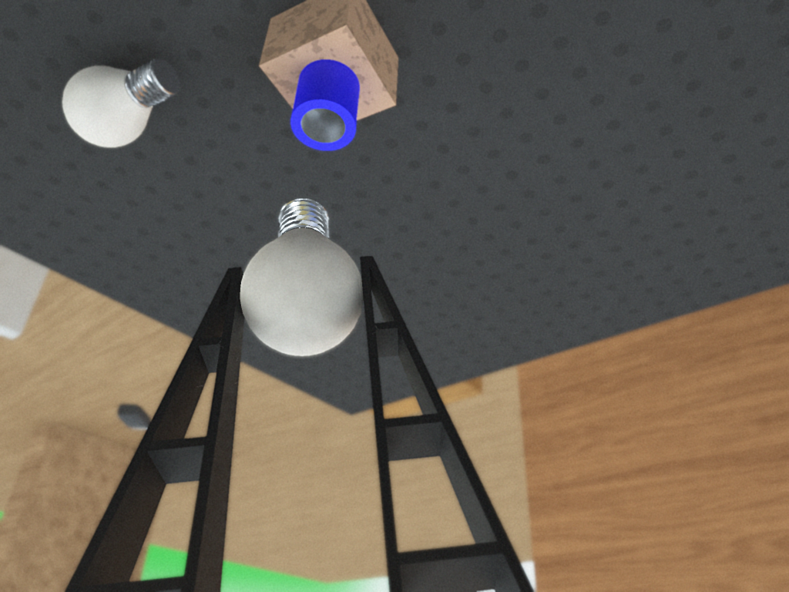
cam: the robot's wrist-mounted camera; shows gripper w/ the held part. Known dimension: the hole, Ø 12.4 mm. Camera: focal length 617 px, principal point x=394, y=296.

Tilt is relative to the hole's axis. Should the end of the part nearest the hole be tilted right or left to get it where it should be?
right

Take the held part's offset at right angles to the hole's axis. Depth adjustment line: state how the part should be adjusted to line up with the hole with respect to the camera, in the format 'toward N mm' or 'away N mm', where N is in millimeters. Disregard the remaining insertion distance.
away 3 mm

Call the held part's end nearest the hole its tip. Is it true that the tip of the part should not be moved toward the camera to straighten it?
No

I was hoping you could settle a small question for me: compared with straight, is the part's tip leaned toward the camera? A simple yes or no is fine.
No

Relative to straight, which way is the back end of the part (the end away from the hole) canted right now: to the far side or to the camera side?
Camera side

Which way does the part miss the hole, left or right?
left

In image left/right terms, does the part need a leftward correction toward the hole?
No

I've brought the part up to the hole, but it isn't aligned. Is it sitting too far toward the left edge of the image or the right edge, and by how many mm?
The left edge, 1 mm
